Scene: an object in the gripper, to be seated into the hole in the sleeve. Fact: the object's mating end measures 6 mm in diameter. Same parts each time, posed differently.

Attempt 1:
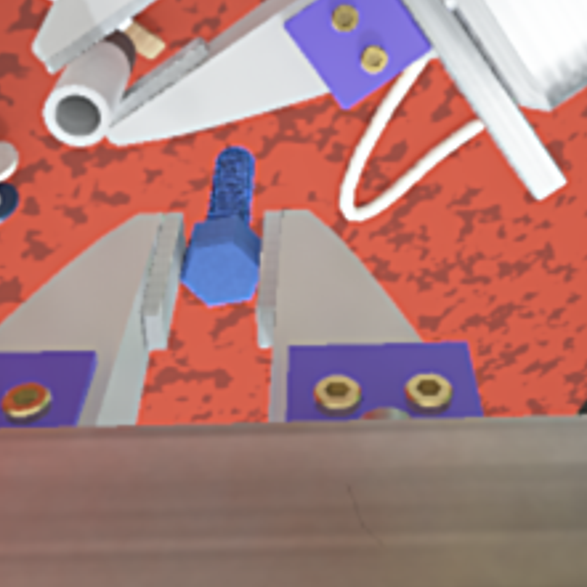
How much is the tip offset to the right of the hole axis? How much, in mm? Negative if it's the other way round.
24.0

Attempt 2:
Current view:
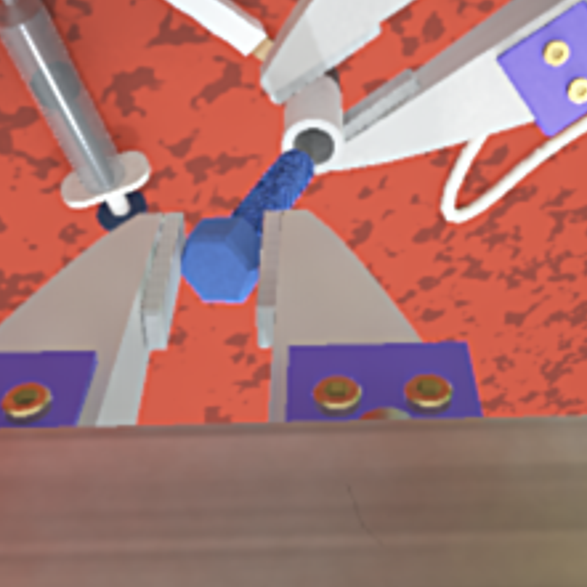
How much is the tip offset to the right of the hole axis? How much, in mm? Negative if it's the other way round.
-2.5
